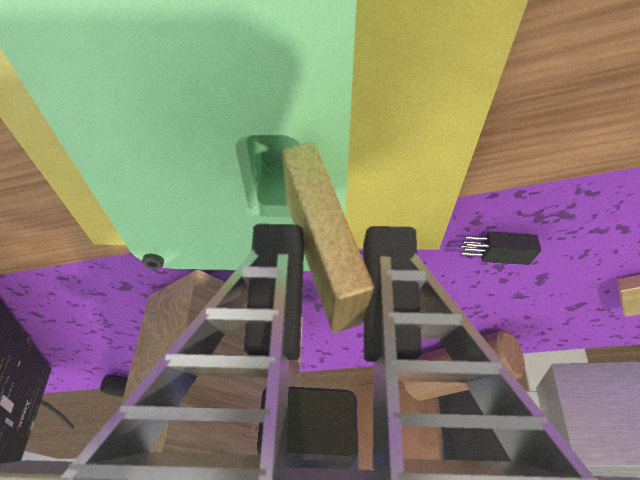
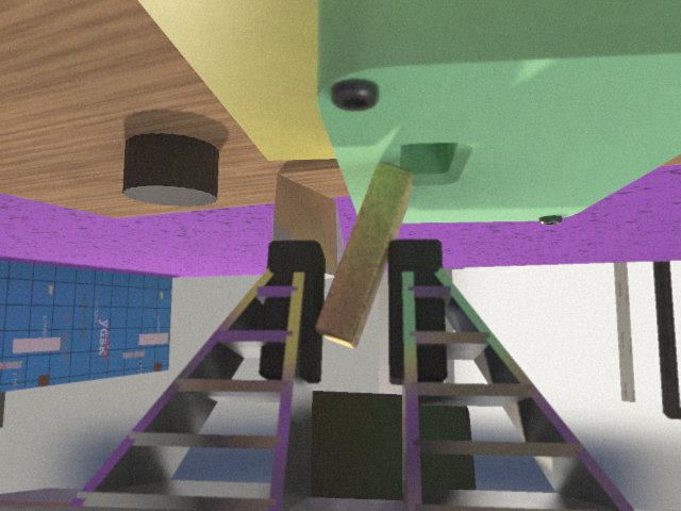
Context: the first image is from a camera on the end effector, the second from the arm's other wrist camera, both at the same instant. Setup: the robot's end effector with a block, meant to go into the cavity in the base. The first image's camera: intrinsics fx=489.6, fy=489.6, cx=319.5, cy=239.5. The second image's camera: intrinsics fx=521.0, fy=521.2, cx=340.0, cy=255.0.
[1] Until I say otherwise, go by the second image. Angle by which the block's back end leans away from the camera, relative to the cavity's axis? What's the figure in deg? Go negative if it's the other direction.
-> -7

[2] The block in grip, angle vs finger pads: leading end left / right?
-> right

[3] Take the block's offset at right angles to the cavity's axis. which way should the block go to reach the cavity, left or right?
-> right

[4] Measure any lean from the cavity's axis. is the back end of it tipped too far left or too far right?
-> left

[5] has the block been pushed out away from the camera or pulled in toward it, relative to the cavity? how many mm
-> pushed out away from the camera, 4 mm

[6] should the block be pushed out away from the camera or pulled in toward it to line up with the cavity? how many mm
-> pulled in toward the camera, 4 mm
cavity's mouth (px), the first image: (273, 180)
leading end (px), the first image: (299, 174)
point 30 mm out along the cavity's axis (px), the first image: (261, 301)
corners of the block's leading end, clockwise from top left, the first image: (283, 149), (312, 141), (312, 195), (287, 202)
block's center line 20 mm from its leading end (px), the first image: (329, 255)
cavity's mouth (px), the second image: (427, 167)
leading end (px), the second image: (394, 185)
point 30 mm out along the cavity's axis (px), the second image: (429, 327)
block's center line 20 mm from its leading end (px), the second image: (359, 279)
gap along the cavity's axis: 0.002 m
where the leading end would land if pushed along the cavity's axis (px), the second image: (394, 174)
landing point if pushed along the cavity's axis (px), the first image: (299, 166)

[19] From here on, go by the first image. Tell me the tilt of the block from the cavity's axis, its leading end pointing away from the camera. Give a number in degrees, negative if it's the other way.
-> -4

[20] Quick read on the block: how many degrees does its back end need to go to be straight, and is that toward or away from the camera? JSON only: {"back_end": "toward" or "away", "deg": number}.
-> {"back_end": "toward", "deg": 4}
